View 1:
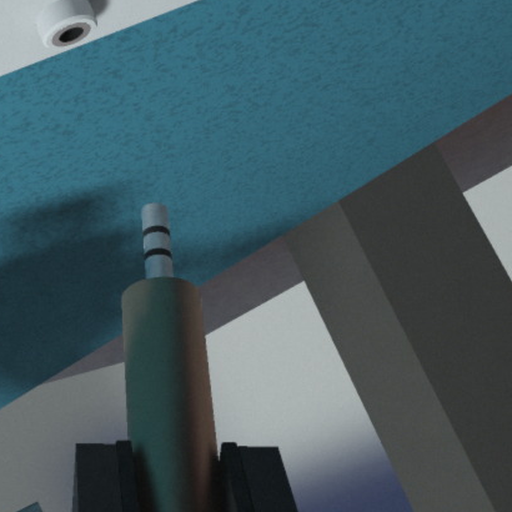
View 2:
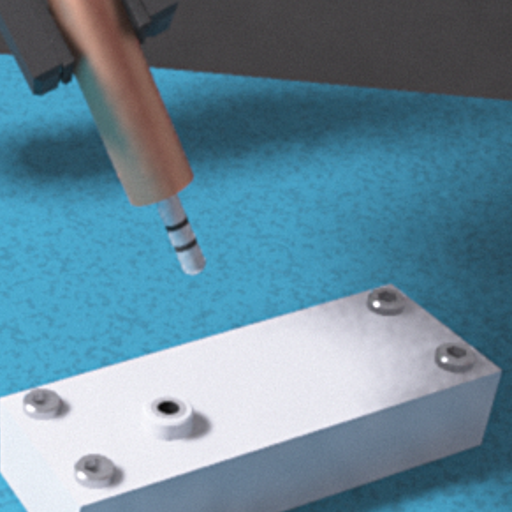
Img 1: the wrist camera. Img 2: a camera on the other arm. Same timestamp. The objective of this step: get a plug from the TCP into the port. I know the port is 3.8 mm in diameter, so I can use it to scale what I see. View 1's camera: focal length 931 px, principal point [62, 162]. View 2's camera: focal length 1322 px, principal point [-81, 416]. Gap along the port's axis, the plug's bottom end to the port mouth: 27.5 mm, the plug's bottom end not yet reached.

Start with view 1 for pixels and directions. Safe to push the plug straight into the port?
No. Swing the plug's back end 15.3 degrees right and 22.5 degrees away from the camera, pivoting on its leading end. Move the plug 1.2 mm left and 2.2 mm towards the camera. Then guide it straight in.
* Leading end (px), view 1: [154, 207]
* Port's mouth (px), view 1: [71, 34]
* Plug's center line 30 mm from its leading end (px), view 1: [170, 419]
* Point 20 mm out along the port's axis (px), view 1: [123, 157]
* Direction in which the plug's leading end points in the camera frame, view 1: [0.00, -0.78, 0.63]
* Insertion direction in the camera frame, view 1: [-0.35, -0.87, 0.34]
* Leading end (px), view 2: [196, 270]
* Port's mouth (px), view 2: [168, 407]
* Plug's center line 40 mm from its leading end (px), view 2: [91, 25]
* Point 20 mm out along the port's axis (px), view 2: [177, 306]
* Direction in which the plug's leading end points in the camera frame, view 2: [0.45, 0.81, 0.39]
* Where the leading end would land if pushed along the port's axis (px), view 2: [182, 412]
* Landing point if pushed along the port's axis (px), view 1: [81, 37]
